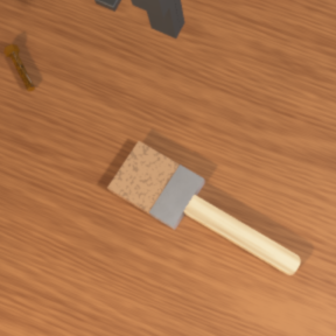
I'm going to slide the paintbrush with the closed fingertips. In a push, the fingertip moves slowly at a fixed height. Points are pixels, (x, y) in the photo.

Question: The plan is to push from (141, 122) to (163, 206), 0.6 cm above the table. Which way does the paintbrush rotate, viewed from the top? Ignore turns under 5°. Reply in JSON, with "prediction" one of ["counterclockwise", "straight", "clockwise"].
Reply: {"prediction": "counterclockwise"}
